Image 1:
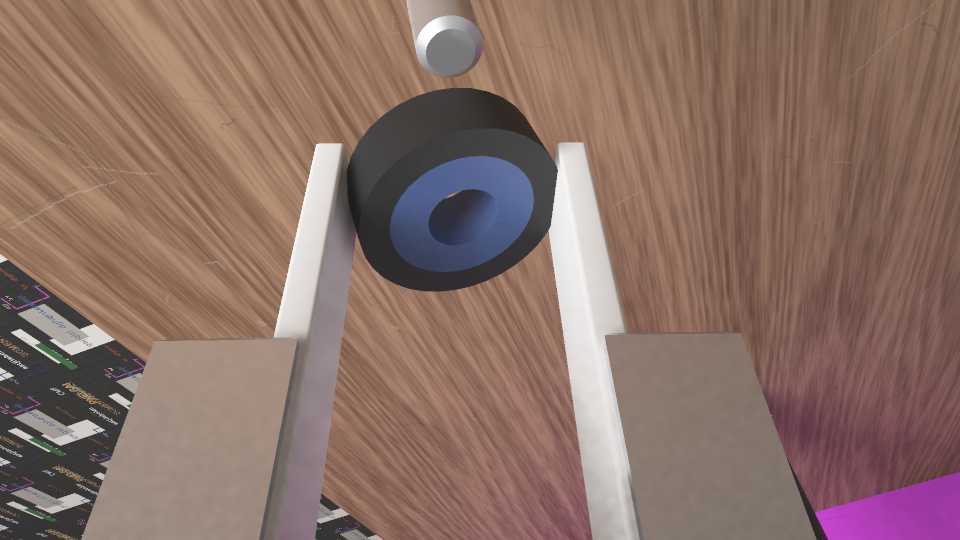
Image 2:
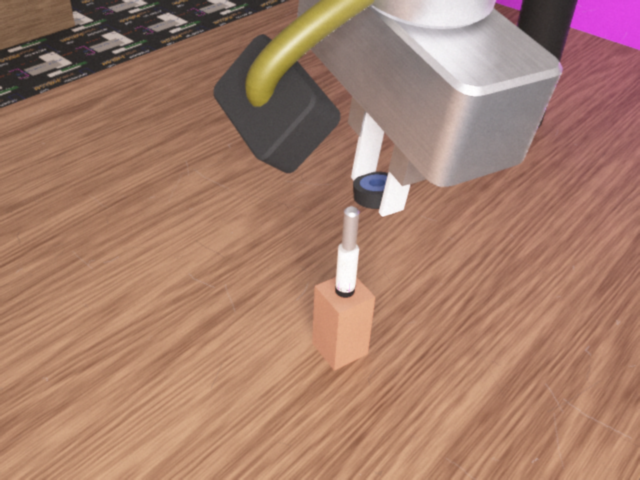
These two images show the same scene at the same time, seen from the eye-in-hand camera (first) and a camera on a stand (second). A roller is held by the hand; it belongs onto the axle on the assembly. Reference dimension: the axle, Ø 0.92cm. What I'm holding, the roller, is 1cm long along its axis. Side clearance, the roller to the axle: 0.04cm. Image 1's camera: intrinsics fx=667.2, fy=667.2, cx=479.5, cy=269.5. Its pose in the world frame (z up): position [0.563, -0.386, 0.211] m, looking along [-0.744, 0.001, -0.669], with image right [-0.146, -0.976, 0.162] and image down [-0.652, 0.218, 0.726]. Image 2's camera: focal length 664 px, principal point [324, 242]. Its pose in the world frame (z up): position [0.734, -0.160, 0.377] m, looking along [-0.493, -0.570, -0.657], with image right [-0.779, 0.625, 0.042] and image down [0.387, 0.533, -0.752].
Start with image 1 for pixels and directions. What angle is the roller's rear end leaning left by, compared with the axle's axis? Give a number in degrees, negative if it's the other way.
-9
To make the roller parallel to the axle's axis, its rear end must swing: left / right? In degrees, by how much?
left, 9 degrees
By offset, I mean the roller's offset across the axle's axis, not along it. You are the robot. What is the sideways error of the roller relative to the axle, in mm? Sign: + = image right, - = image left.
-5 mm
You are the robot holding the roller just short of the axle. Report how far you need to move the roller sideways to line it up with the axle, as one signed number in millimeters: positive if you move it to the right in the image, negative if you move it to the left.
+5 mm
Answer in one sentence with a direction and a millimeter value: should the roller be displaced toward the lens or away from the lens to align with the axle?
It should be displaced 15 mm toward the lens.
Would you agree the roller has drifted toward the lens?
No
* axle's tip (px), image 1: [450, 52]
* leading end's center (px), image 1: [442, 172]
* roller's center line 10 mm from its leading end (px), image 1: [463, 216]
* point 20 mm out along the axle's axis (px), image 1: [474, 140]
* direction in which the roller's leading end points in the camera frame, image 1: [-0.31, -0.70, 0.65]
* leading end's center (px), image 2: [377, 197]
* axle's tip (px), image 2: [351, 210]
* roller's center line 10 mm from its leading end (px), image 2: [377, 183]
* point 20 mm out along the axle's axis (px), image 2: [354, 183]
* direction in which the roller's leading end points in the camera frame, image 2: [0.04, 0.83, 0.55]
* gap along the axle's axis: 5 mm
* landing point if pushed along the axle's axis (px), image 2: [376, 204]
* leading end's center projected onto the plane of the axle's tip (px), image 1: [438, 150]
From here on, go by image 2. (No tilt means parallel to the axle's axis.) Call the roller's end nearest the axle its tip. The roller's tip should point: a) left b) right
a
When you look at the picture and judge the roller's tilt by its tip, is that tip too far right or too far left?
The tip is too far right.
